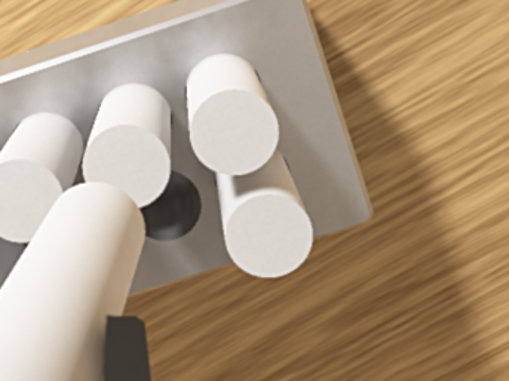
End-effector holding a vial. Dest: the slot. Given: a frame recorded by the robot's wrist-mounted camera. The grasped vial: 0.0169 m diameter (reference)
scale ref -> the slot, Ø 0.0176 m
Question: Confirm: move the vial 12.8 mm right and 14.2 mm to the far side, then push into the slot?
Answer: No. Swing the vial's back end 4° right, pivoting on its tip. Then make that move, and push it straight in.

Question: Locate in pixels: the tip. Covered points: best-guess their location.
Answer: (97, 227)

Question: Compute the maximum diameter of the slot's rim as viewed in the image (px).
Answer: 74

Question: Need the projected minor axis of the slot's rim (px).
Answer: 71

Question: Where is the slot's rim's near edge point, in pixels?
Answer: (168, 170)

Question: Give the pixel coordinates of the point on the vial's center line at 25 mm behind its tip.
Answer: (71, 284)

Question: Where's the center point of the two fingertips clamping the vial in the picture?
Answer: (35, 328)

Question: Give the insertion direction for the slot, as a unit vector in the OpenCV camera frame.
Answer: [0.04, -0.17, 0.99]

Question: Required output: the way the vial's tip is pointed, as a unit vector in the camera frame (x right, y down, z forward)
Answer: [0.12, -0.17, 0.98]

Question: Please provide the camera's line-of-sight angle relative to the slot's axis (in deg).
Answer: 18

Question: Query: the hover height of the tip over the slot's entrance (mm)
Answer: 60.0

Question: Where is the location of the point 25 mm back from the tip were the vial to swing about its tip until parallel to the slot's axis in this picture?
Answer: (84, 284)

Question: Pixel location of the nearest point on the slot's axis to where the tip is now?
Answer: (161, 312)

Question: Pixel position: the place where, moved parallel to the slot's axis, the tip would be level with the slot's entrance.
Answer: (117, 141)
